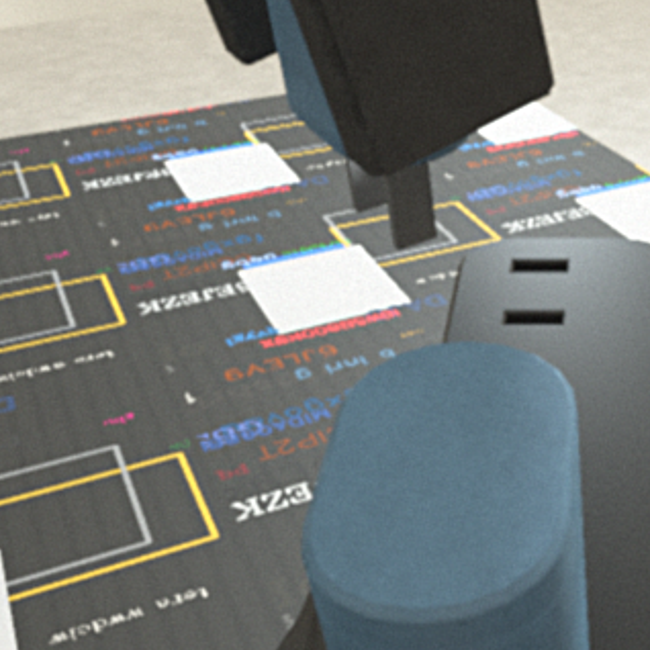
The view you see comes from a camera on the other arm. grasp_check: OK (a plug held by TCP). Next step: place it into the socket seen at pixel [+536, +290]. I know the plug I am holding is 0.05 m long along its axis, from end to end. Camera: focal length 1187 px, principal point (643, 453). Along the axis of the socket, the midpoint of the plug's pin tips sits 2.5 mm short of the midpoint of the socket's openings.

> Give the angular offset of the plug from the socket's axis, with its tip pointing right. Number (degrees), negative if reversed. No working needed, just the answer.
-0.7

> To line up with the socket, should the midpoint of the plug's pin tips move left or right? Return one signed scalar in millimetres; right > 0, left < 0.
+18.8

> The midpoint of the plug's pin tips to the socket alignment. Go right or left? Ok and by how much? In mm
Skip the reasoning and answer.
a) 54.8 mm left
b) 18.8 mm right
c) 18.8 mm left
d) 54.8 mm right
b

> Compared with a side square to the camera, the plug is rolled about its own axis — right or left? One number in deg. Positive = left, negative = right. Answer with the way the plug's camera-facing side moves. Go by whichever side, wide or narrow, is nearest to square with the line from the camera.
-23.3

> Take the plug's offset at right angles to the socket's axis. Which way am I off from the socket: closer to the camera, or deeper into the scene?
Deeper into the scene.

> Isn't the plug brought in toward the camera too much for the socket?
No

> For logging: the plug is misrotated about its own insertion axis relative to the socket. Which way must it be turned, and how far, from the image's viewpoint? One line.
clockwise 36.4 degrees

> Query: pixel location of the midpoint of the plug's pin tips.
(395, 224)

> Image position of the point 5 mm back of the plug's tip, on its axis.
(390, 194)

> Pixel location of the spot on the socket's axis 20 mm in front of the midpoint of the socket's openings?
(527, 160)

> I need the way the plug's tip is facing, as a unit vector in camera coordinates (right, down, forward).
[-0.01, 0.74, 0.67]

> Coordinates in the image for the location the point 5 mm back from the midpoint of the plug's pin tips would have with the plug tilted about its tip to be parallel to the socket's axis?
(390, 194)

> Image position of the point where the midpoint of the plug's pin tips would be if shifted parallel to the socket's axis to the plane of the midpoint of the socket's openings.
(397, 239)

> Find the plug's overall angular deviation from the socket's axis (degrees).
0.7
